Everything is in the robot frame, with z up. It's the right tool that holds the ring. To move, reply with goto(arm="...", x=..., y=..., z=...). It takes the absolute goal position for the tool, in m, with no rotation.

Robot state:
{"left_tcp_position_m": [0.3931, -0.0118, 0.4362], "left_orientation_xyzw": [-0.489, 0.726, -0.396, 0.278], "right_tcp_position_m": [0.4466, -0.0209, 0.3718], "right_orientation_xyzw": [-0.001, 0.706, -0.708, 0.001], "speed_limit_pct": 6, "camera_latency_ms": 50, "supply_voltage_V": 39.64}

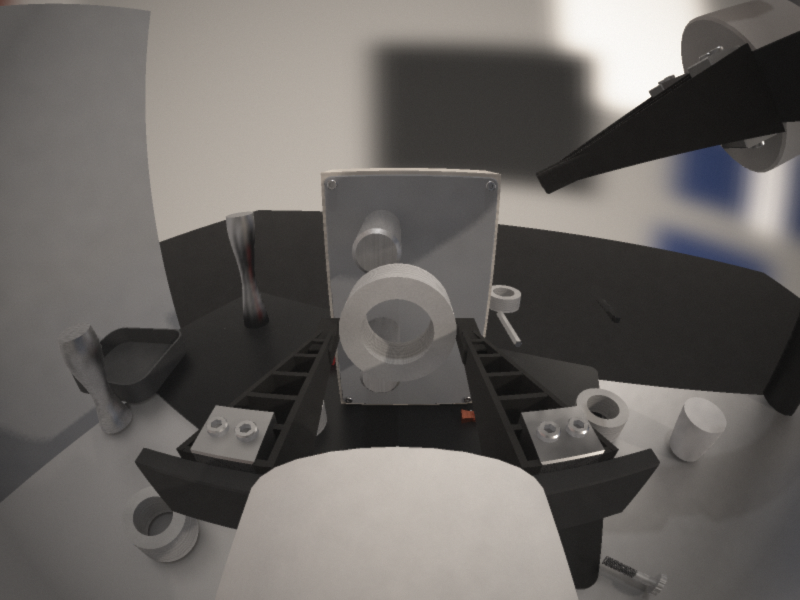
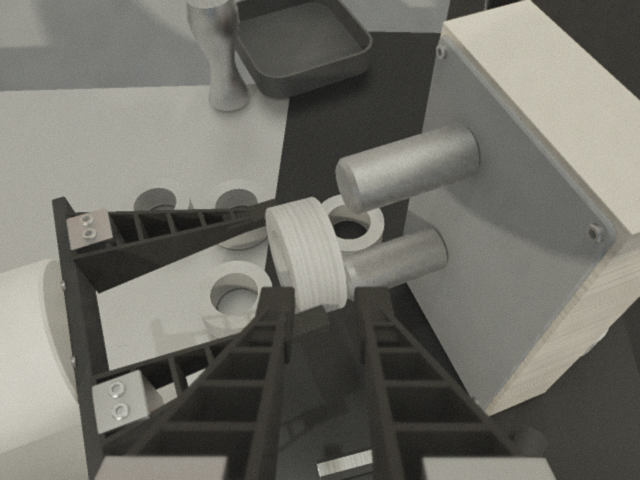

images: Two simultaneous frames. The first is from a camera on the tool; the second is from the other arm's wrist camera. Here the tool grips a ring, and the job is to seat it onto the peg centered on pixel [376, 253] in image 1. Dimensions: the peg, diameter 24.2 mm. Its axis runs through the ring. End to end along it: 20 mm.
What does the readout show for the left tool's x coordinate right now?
0.3931
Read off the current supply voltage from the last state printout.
39.64 V
